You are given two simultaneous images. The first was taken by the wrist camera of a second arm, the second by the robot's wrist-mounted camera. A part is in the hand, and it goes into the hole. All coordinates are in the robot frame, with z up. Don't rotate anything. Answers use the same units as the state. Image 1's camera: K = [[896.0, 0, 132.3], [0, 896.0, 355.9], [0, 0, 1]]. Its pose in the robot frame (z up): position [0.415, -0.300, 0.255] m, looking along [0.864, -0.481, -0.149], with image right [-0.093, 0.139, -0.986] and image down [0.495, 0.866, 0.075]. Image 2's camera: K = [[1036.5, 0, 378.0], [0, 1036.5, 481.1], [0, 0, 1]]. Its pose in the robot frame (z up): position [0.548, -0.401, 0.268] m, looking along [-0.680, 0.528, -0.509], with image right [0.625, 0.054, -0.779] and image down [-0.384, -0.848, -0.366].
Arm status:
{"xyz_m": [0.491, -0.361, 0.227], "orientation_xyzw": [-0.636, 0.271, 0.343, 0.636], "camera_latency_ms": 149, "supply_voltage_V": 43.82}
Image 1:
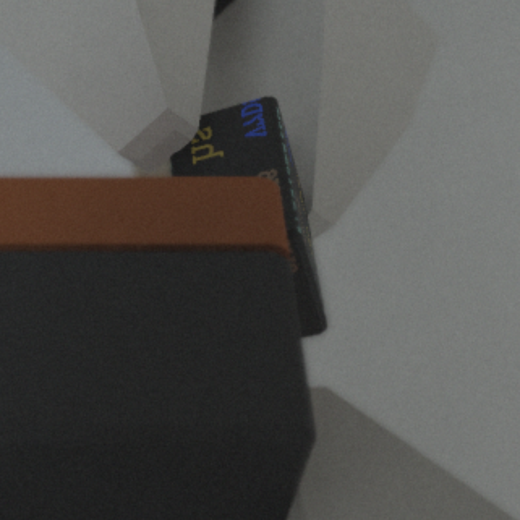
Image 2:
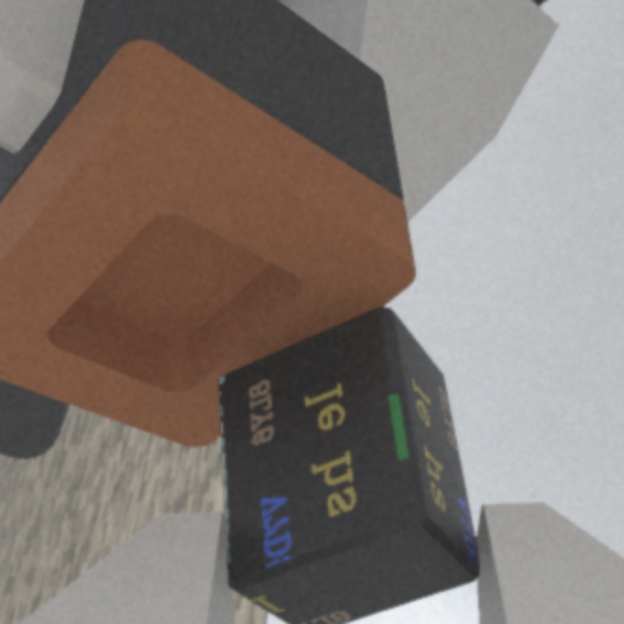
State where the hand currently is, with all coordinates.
[0.491, -0.361, 0.227]
